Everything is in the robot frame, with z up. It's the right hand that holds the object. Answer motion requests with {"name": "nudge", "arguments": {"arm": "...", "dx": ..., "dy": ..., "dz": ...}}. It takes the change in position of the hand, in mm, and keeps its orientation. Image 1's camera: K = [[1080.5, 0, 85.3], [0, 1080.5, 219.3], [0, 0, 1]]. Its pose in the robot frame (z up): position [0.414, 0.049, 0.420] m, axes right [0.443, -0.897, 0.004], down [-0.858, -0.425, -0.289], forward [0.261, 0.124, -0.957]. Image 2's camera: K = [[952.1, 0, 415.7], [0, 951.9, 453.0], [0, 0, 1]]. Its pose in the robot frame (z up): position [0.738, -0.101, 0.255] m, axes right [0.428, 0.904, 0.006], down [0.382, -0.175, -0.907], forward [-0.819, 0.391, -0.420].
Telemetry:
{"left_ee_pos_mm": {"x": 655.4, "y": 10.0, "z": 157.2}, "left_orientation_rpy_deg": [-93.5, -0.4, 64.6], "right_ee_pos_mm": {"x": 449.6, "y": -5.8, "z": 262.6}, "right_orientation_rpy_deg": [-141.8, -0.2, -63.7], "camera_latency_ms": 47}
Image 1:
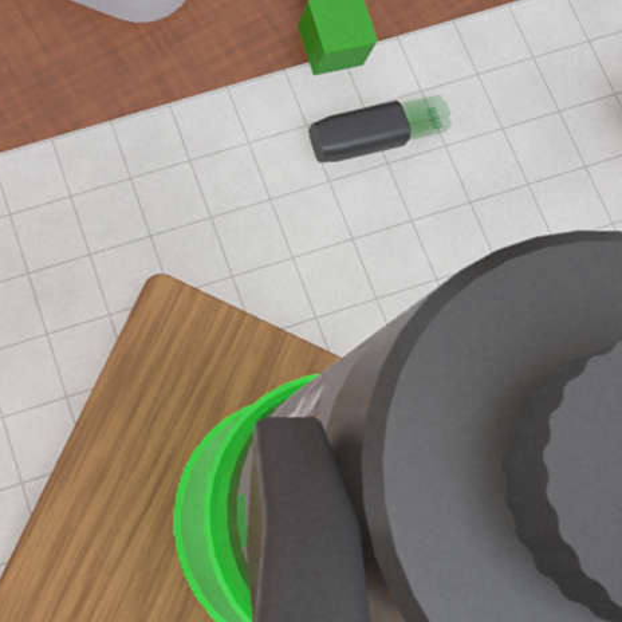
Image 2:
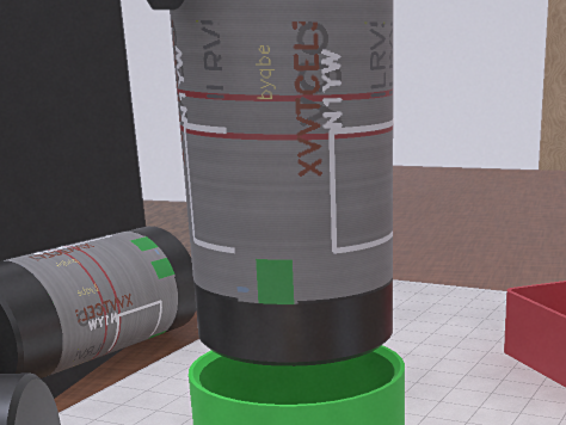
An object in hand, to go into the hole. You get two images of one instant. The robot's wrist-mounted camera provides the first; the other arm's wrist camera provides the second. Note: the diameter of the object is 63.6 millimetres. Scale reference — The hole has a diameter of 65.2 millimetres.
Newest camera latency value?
47 ms
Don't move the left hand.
{"name": "nudge", "arguments": {"arm": "left", "dx": 0.0, "dy": 0.0, "dz": 0.0}}
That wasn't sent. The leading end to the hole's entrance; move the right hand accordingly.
{"name": "nudge", "arguments": {"arm": "right", "dx": 0.0, "dy": -0.3, "dz": -10.5}}
